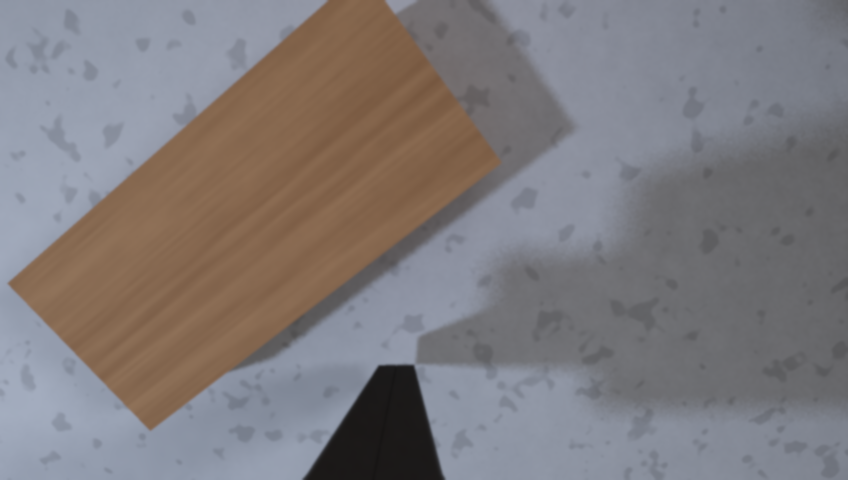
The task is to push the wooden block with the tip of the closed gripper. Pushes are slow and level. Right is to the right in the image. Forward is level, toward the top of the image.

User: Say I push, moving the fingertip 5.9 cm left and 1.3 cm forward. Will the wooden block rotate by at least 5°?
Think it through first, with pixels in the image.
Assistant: The push goes from [397, 375] to [188, 330].
In the image, it goes mostly left.
The center of mass is at [269, 219]. Projected to the push's height, it's at [273, 218].
The push's line passes below the center of mass.
Pushing left, below the center of mass, turns it clockwise.
Answer: Yes
